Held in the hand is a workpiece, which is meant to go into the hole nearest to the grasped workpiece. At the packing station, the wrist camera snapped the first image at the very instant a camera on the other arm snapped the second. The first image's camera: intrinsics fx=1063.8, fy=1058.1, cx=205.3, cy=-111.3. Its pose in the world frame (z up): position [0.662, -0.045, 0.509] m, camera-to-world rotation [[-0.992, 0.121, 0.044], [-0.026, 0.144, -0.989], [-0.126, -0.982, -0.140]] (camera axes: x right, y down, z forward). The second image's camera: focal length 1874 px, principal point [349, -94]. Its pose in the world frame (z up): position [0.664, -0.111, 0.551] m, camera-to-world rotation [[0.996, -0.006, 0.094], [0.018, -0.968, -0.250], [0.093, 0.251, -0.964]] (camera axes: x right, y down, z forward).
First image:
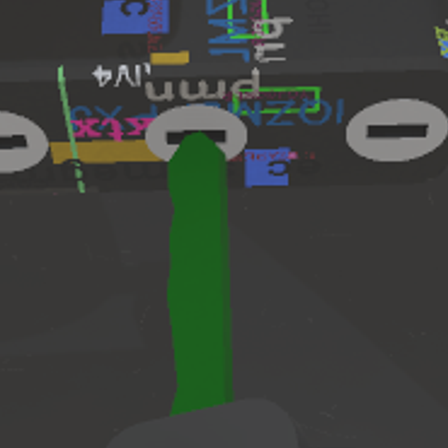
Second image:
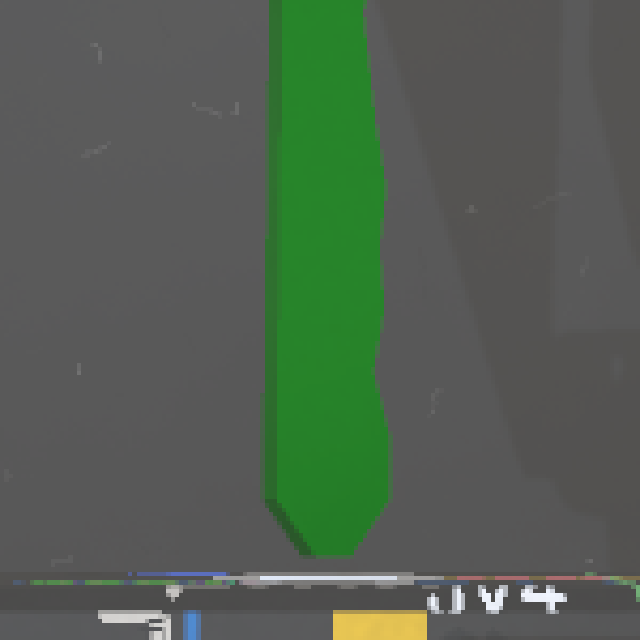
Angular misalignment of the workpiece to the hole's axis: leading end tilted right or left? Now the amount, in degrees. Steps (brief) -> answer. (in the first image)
Leading end at [196, 138]
30 mm back along its center line: [198, 379]
If it were straight, that would be at [198, 379]
The difference has a component of 0.0 px left
At about 9.73 px/mm, that's 0.0 / 9.73 = 0.0 mm
Its back end leans asin(0.0 / 30) = 0° that way
Final answer: 0°
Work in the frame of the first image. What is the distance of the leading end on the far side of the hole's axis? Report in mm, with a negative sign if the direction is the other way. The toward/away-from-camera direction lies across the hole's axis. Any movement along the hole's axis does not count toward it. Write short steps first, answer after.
The first image: leading end at [196, 138], hole at [196, 136]
The second image: leading end at [326, 557], hole at [328, 578]
Let g be the gap along the axis, d the offset away from the first image's camera, and s the offset to the right in the first image
s ≈ 0.1 mm
In the first image it looks 0.2 mm out along the axis: 0.81 g + 0.59 d = 0.2
In the second image it looks 1.1 mm out along the axis: 1.0 g + 0.03 d = 1.1
Solving: g = 1.1 mm, d = -1.2 mm
Final answer: -1.2
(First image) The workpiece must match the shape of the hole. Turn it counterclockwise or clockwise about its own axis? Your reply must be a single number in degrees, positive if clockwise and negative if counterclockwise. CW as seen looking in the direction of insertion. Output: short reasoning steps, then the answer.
Across its leading end, its midline runs from [189, 140] to [204, 135]
Matched to the hole, that would run from [188, 138] to [205, 137]
So it's rolled about 25° counterclockwise
Final answer: 25
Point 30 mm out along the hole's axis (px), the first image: [197, 373]
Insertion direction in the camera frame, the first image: [-0.01, -0.65, 0.76]
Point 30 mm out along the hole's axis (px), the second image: [330, 49]
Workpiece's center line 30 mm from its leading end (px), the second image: [328, 25]
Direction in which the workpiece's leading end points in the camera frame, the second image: [0.00, 0.95, -0.31]
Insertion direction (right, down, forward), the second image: [0.00, 0.95, -0.31]
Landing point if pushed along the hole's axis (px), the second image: [326, 579]
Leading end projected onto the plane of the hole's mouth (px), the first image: [196, 130]
